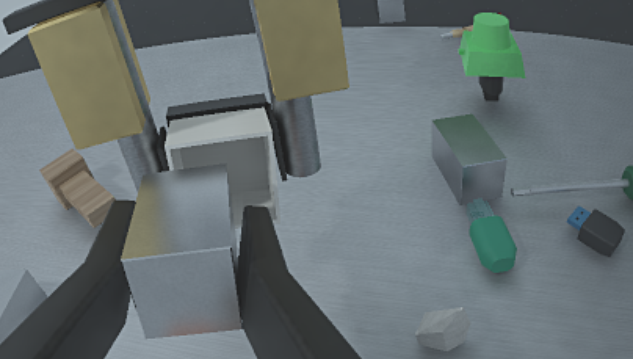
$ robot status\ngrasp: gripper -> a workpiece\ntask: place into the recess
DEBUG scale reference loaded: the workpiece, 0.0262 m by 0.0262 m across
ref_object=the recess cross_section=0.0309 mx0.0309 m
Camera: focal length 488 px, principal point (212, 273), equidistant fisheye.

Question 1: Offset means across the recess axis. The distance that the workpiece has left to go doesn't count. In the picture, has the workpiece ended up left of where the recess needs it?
Yes

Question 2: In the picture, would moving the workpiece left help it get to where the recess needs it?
No

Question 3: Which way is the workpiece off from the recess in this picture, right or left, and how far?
Left, 11 mm

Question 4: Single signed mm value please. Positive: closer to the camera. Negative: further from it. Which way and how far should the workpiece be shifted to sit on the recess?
5

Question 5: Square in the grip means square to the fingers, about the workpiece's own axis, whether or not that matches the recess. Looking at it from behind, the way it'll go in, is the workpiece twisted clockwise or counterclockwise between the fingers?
counterclockwise
